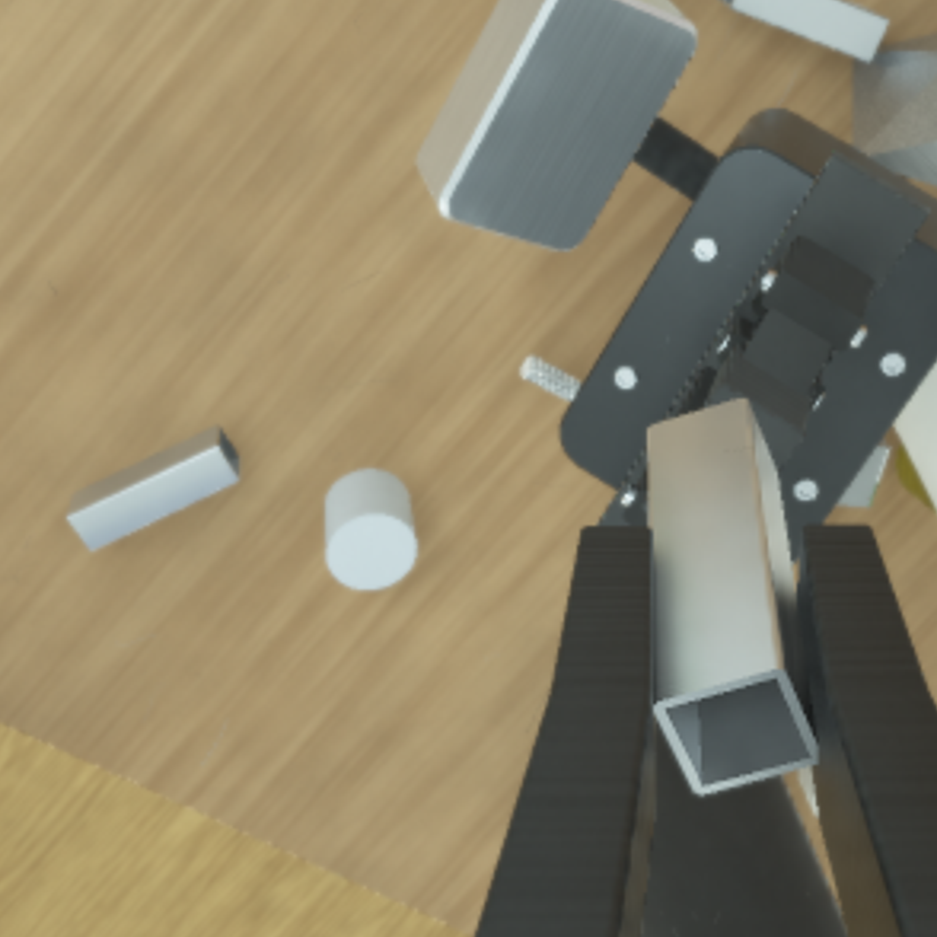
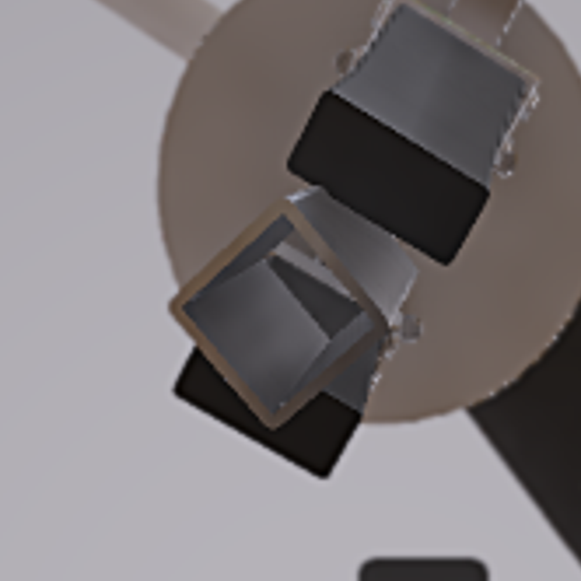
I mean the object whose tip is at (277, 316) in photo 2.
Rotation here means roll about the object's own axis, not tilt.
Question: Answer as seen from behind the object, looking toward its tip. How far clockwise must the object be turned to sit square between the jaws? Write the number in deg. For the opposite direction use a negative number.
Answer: 20
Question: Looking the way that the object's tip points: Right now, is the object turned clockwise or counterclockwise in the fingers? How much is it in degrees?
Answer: Counterclockwise, 20°
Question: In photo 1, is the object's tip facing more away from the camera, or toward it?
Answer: Away
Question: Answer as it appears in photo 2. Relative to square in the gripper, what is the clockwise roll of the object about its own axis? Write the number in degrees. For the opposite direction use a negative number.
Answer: 20
